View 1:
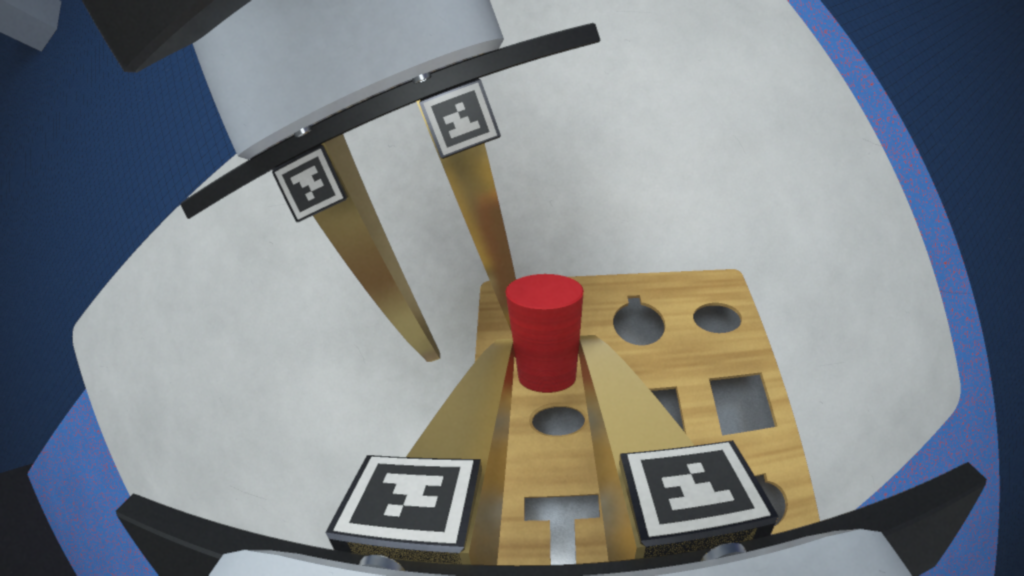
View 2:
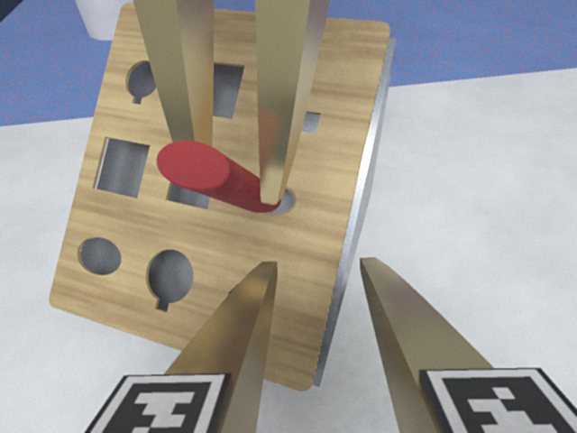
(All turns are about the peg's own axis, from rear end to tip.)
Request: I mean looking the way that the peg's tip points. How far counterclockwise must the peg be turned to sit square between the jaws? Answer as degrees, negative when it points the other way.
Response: 3

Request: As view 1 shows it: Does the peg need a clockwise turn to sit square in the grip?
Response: No

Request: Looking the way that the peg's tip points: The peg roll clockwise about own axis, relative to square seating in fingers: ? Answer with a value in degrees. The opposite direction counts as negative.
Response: 3
